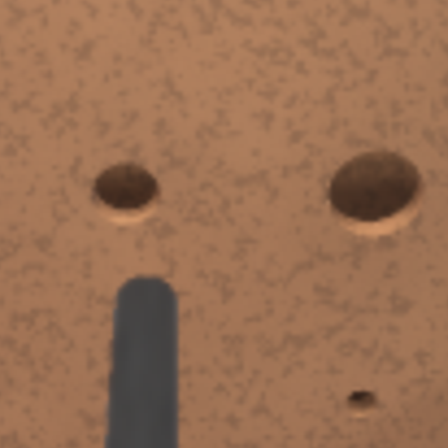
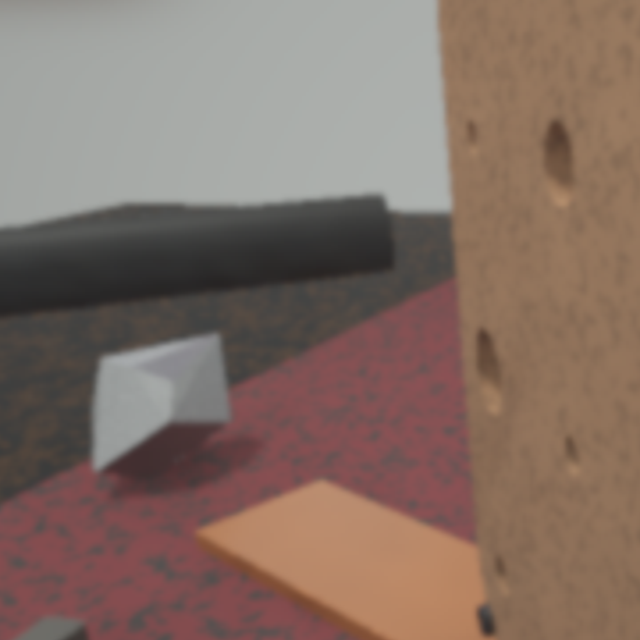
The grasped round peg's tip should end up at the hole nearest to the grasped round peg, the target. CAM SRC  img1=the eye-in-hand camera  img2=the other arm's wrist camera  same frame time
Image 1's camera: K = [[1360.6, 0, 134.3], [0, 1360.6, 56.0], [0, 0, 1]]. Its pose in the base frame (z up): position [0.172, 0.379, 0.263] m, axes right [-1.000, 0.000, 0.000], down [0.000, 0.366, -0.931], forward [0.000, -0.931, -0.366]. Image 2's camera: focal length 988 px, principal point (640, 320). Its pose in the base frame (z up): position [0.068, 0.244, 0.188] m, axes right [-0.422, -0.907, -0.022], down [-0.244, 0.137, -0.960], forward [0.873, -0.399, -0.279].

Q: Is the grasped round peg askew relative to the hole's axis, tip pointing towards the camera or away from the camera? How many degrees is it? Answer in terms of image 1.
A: 0°
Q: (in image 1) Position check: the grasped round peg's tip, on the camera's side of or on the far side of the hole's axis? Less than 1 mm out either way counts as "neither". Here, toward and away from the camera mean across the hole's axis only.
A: far side
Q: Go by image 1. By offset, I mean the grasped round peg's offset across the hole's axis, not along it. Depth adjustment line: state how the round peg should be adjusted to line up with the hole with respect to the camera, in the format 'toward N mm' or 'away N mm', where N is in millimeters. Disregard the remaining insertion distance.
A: toward 5.4 mm
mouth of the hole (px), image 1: (125, 194)
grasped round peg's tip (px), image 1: (146, 302)
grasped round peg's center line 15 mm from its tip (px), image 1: (144, 370)
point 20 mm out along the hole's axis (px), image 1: (124, 265)
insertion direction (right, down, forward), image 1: [0.00, -0.37, 0.93]
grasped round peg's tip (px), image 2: (386, 232)
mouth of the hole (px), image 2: (558, 163)
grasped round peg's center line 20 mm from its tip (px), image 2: (175, 254)
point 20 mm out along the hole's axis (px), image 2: (378, 177)
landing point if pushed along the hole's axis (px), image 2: (569, 214)
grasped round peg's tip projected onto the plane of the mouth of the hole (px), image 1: (145, 227)
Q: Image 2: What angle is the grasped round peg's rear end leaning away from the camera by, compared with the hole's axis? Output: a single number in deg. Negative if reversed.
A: 1
